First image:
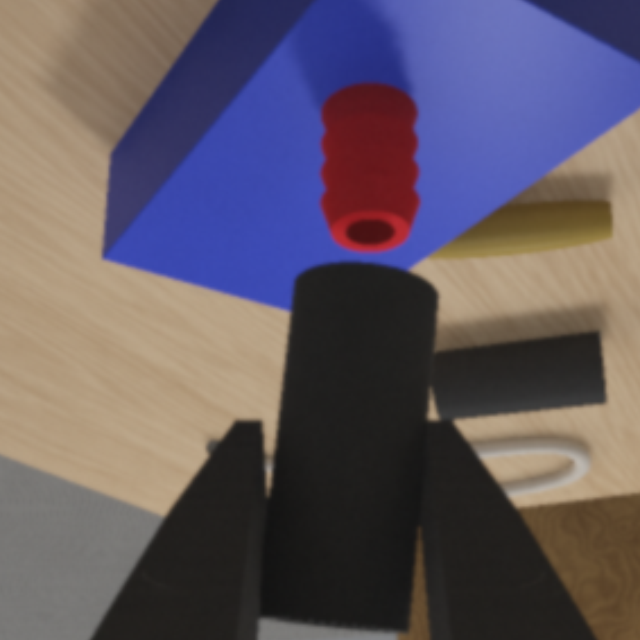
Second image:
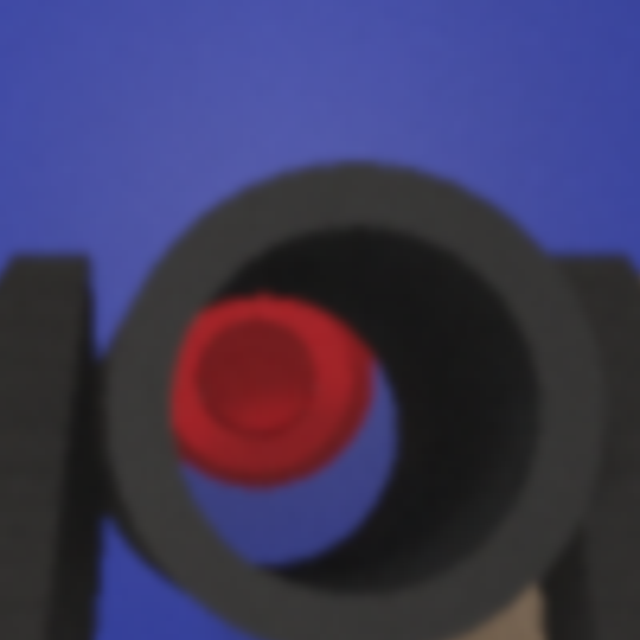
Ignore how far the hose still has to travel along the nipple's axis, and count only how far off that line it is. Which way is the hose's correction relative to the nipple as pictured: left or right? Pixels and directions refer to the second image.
Left

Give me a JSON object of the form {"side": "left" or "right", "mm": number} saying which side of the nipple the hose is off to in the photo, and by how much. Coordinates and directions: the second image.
{"side": "right", "mm": 0.6}

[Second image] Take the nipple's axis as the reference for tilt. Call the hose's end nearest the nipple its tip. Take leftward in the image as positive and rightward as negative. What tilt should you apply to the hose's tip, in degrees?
-5.9°

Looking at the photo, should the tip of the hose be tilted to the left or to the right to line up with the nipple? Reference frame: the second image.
To the right.

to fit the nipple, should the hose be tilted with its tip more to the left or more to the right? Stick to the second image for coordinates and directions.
right

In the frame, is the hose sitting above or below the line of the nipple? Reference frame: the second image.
Below

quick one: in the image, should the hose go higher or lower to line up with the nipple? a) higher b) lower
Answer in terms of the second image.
a

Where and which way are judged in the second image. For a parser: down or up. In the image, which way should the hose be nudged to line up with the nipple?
up

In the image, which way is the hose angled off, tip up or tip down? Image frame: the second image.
Tip down
